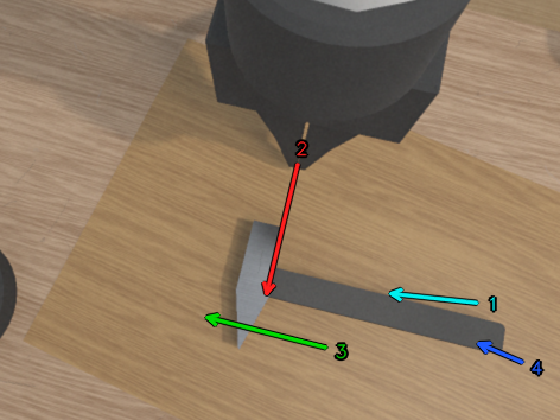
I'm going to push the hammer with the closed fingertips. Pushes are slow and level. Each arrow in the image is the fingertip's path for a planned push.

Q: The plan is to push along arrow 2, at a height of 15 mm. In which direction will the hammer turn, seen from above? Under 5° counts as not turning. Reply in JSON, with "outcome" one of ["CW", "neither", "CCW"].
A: {"outcome": "neither"}
